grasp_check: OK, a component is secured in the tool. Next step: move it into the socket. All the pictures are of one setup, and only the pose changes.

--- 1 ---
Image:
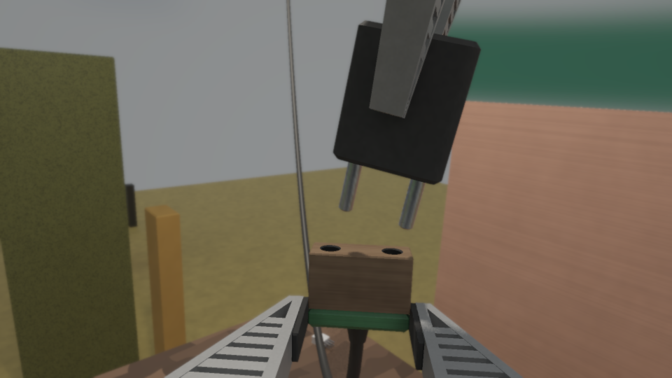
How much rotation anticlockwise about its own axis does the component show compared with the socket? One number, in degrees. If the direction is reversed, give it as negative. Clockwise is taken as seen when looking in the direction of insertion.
-11
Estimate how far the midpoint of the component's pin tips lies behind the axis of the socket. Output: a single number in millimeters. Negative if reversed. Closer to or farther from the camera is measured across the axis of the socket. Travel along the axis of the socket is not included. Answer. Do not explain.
0.5
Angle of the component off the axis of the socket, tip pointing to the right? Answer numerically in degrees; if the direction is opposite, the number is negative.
-10
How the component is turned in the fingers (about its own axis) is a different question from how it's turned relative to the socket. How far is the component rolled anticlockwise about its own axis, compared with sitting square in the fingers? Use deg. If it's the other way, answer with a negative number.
1
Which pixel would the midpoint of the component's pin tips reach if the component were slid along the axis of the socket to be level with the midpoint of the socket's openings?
(373, 249)

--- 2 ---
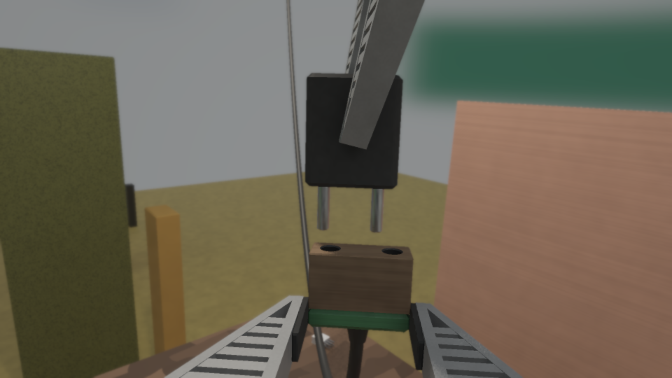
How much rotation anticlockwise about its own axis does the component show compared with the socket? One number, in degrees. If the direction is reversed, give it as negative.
1
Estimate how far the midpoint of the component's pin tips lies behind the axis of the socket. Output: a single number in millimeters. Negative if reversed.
20.4
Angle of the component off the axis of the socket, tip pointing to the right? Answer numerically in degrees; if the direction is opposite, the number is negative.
0
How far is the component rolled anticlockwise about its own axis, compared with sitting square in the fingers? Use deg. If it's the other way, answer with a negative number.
-8
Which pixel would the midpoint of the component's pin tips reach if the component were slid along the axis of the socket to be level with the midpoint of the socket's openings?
(349, 231)

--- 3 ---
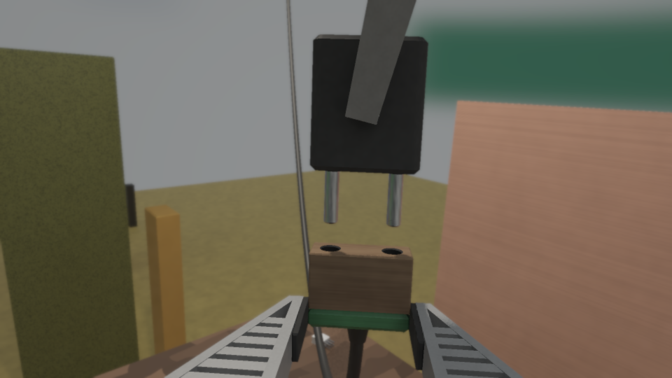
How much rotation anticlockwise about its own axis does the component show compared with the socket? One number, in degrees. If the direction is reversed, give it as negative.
0
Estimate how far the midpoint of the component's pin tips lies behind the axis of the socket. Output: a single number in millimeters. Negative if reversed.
-0.1
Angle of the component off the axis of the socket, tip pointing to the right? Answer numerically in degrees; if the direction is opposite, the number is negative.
0
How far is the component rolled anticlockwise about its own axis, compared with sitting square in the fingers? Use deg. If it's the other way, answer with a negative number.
0
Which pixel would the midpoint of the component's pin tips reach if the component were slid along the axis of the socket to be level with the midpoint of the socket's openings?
(360, 249)

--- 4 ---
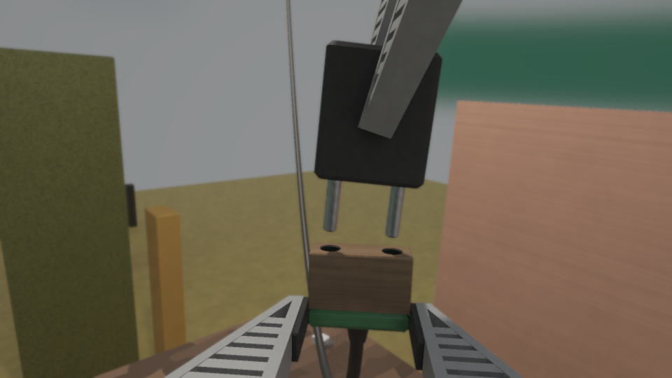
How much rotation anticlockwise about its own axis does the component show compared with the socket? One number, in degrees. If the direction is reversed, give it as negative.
5
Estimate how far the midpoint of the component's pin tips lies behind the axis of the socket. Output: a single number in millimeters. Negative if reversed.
-0.5
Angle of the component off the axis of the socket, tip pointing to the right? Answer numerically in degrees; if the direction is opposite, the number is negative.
-4
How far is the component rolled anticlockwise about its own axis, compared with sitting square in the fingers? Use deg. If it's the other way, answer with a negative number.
-3
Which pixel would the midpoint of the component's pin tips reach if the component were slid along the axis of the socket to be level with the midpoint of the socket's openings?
(359, 250)

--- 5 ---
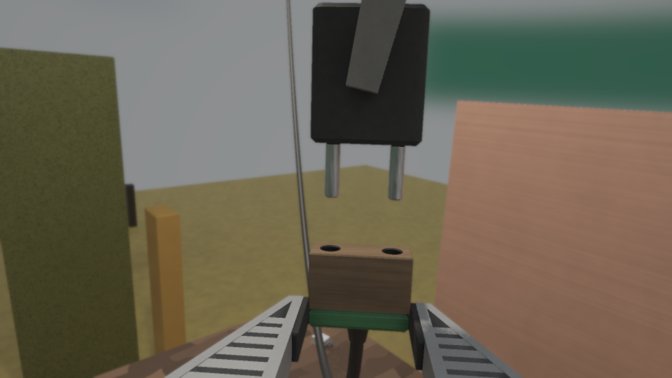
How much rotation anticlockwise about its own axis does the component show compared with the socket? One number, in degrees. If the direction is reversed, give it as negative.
0
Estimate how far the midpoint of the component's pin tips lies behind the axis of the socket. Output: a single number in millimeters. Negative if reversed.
0.0
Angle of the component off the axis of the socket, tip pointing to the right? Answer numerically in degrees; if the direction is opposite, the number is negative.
0
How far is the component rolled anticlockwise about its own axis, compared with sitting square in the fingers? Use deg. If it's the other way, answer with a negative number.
0
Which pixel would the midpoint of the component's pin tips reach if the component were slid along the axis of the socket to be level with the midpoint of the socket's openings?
(361, 249)

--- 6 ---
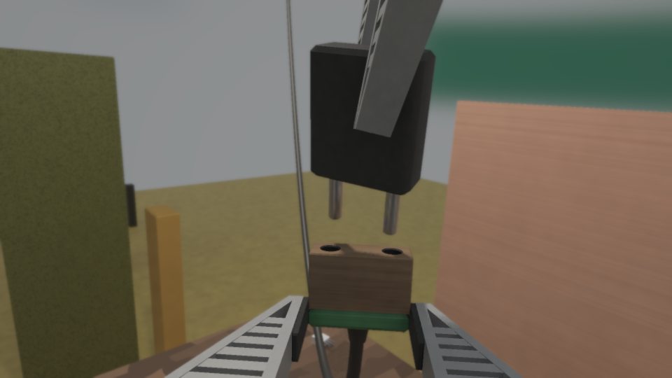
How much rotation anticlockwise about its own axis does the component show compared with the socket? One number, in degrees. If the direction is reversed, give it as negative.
-23
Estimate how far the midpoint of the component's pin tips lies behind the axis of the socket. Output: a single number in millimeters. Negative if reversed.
5.7
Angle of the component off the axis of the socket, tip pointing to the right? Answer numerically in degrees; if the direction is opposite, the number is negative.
-1
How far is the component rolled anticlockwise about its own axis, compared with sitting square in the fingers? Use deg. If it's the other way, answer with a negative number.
-30
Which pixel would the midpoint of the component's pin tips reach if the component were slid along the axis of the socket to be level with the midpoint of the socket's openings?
(360, 244)

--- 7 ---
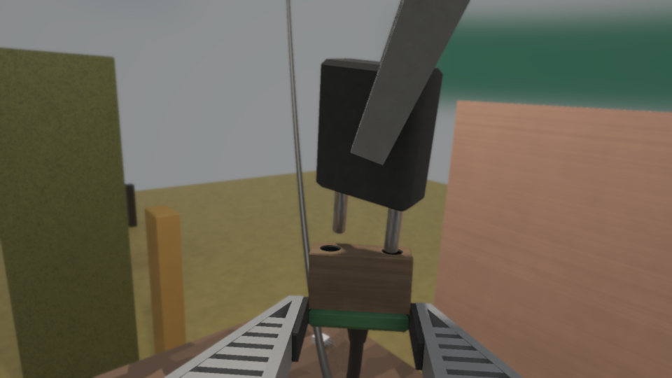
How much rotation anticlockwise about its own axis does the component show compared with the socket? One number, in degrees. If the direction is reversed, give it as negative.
-30
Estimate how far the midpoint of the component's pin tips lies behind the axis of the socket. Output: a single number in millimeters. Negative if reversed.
3.5
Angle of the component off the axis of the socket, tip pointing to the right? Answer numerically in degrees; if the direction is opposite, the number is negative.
-3
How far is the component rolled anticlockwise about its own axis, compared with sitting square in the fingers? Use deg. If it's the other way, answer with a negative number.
-30
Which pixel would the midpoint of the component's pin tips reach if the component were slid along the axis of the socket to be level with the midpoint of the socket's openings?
(363, 246)
